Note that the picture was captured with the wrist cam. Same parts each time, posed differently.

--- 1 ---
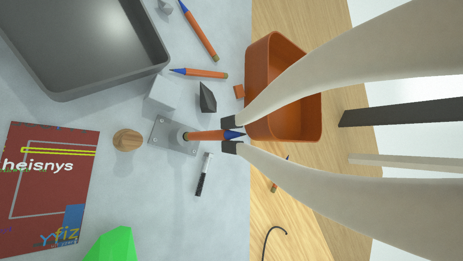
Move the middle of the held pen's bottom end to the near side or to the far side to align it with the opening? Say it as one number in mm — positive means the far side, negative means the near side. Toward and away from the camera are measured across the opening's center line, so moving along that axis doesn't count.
0
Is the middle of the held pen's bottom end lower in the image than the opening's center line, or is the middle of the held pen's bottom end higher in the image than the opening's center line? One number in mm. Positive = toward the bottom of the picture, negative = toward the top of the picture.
0

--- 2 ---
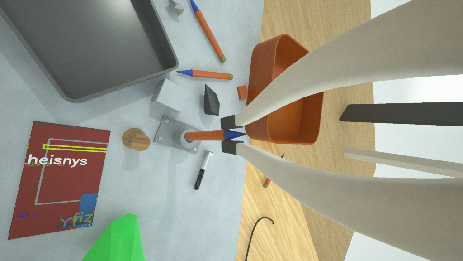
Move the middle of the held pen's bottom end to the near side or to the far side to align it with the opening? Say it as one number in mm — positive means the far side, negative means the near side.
10
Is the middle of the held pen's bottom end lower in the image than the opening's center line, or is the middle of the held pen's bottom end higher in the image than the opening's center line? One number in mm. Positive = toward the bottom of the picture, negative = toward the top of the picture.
-1

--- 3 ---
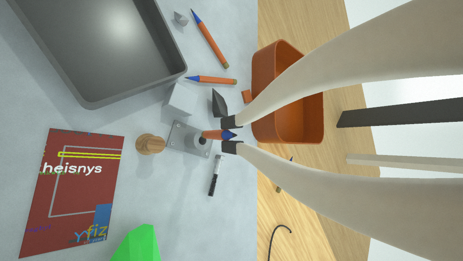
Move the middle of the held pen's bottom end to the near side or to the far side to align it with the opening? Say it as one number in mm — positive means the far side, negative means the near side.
0
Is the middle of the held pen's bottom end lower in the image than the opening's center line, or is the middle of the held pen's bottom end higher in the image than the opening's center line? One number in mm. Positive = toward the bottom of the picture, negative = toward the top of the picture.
-7

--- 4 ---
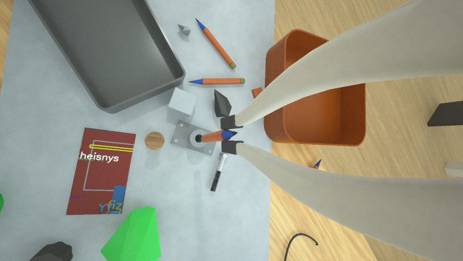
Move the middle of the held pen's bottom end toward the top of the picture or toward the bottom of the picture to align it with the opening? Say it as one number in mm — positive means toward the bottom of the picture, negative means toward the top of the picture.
0
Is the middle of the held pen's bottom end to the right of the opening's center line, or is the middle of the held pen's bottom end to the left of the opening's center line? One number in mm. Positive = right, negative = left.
1

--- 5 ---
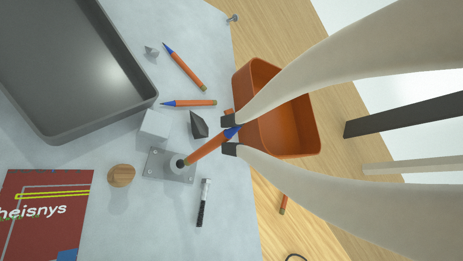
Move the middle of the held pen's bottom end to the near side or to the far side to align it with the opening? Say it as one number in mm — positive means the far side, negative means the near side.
-1

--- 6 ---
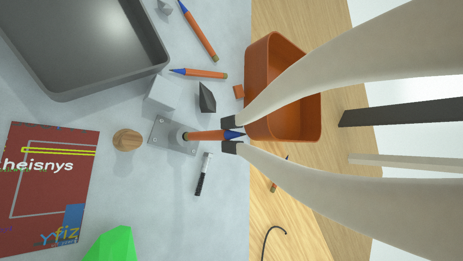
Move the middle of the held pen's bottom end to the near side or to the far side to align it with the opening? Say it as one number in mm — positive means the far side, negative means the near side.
0
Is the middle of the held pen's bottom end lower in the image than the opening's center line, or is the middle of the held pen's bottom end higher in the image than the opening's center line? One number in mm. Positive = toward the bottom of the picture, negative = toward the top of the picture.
0

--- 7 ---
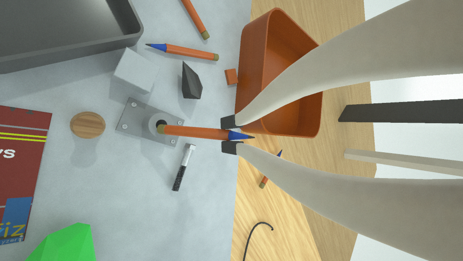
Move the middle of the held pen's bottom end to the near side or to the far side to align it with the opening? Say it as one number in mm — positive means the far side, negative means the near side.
2
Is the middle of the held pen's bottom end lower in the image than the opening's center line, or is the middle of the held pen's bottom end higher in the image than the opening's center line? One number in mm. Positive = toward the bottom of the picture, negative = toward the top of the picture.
4

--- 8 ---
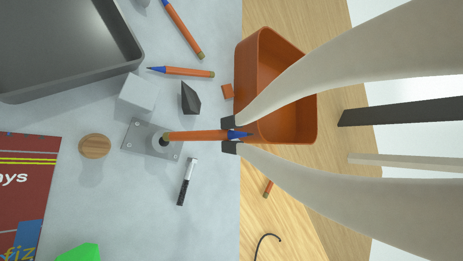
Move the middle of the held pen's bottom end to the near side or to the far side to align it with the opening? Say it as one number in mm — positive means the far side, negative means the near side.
1
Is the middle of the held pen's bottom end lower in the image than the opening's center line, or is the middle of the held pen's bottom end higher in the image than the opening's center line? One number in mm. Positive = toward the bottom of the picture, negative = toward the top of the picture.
-4
